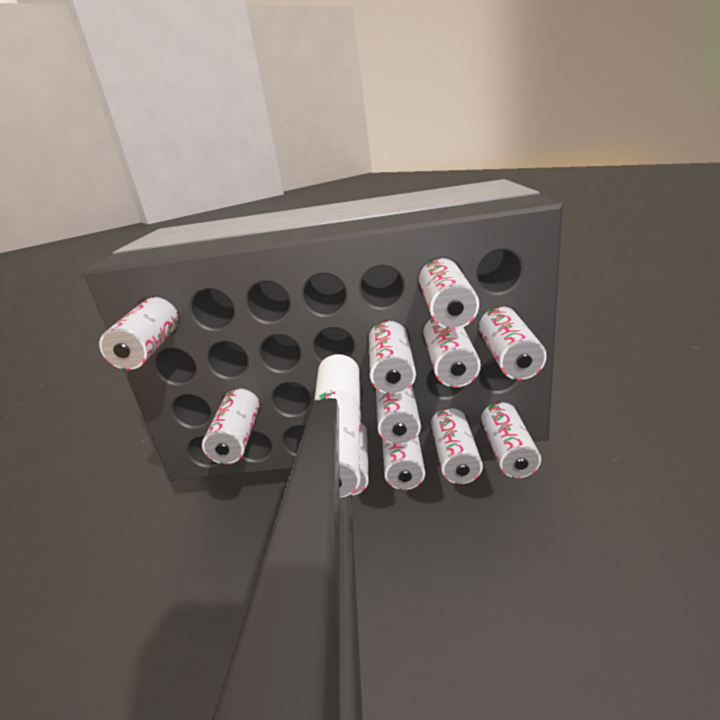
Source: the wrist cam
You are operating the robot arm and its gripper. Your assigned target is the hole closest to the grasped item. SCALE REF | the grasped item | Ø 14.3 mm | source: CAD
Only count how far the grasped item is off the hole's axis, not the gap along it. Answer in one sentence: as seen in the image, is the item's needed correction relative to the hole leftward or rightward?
Its needed correction is leftward.
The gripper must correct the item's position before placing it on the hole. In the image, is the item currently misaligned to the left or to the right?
To the right
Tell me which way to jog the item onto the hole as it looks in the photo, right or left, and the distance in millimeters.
Left, 3 millimeters
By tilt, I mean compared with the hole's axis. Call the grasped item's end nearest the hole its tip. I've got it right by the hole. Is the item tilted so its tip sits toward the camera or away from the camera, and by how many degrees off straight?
Tip toward the camera, 6°
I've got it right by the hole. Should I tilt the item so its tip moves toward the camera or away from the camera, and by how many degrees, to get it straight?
Tip away from the camera, 6°
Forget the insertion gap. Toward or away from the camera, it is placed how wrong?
Too far away from the camera
